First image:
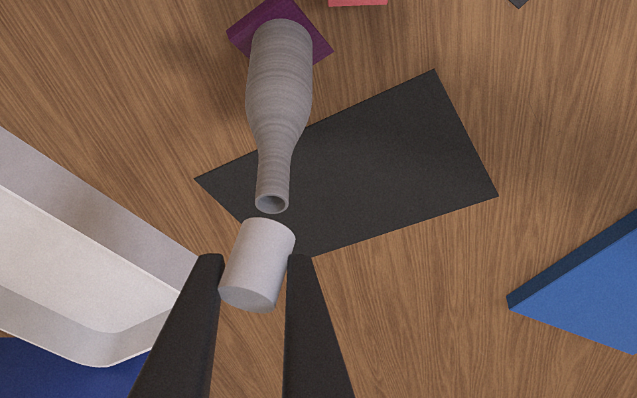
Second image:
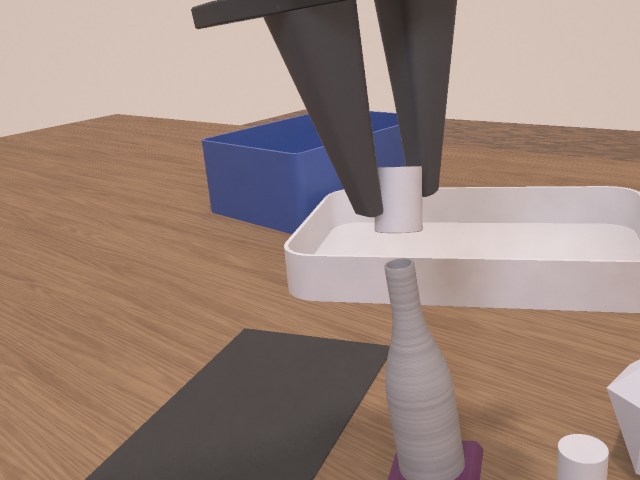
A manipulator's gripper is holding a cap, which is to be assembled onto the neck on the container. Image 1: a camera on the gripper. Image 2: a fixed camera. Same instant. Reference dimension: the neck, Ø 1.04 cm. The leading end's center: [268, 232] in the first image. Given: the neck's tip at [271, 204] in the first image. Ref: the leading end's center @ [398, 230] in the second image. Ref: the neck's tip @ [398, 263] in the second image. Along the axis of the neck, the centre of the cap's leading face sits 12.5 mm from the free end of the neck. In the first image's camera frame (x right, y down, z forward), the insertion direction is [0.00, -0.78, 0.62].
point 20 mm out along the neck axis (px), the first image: [267, 259]
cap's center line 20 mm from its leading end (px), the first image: [247, 295]
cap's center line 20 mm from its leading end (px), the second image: [397, 171]
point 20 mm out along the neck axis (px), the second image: [389, 208]
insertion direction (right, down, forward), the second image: [0.18, 0.94, 0.29]
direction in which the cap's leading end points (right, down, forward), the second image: [0.03, 0.99, 0.10]
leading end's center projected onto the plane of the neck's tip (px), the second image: [404, 265]
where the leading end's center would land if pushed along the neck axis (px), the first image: [271, 198]
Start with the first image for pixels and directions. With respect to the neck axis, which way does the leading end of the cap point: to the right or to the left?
right
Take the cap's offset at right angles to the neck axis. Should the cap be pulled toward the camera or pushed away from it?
pushed
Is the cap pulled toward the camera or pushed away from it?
pulled
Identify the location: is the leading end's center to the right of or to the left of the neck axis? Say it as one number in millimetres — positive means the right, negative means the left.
-0.2
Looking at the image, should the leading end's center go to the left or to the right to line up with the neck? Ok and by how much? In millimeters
right, 0.2 mm
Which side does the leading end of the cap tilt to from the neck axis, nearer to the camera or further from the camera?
nearer
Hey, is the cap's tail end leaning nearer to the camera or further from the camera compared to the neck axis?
further
